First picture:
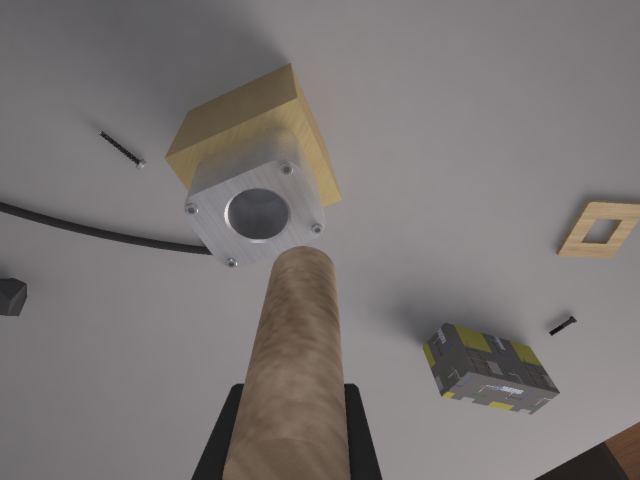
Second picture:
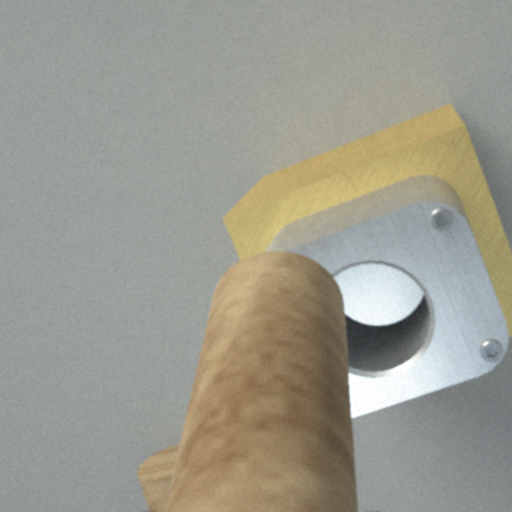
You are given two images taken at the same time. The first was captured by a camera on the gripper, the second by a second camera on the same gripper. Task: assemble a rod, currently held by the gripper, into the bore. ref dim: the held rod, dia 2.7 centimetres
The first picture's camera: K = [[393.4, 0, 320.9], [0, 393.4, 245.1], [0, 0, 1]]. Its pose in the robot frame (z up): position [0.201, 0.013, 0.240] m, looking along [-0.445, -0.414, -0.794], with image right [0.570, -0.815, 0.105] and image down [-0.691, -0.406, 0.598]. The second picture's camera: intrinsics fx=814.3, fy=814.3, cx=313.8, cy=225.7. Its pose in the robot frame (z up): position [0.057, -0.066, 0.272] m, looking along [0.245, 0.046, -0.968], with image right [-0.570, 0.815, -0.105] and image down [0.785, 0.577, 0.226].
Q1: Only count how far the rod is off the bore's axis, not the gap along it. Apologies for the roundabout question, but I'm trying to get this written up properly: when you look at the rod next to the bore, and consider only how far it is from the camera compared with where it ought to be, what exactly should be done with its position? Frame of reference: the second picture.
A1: Move it farther from the camera
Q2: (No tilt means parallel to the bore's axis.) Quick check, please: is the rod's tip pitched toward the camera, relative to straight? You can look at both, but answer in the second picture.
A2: Yes
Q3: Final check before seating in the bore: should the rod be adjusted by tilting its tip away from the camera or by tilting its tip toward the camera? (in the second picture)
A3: It should be adjusted by tilting its tip 10° away from the camera.
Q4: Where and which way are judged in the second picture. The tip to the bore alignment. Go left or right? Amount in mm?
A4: right, 20.5 mm
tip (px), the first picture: [303, 275]
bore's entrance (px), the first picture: [258, 216]
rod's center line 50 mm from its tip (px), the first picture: [297, 357]
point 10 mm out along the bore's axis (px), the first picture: [257, 229]
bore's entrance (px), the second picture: [372, 320]
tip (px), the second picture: [278, 309]
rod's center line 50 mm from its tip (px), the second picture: [264, 484]
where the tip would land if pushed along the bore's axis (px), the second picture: [296, 270]
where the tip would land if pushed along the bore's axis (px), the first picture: [299, 235]
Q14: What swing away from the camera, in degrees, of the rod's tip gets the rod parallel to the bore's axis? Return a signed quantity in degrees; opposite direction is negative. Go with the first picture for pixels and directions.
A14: -12
